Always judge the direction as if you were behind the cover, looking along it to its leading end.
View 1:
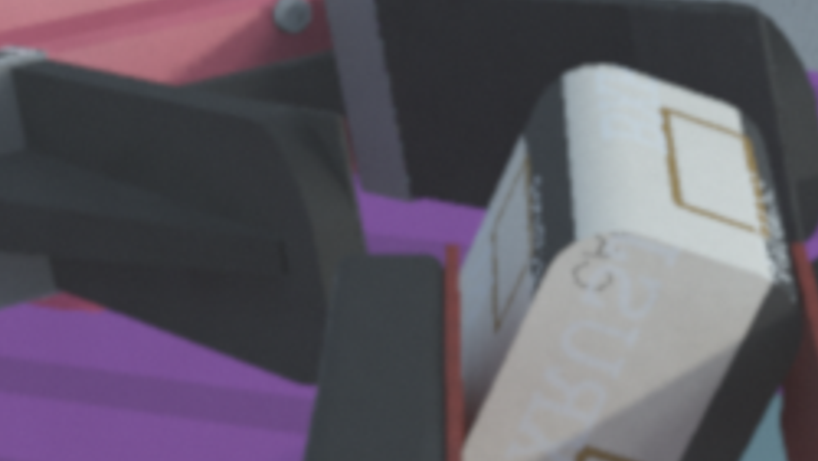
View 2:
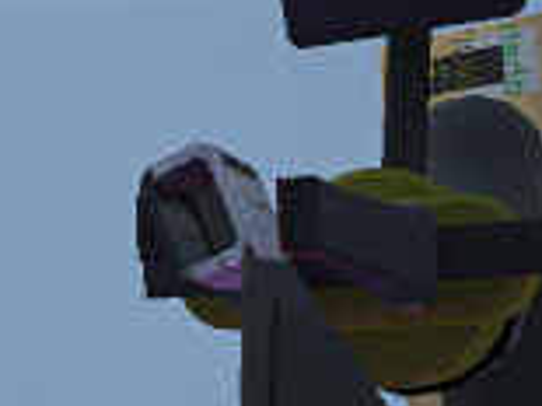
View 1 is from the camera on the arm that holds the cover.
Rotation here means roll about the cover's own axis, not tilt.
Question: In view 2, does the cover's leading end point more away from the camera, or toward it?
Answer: toward

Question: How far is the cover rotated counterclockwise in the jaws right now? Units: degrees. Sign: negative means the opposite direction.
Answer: -21
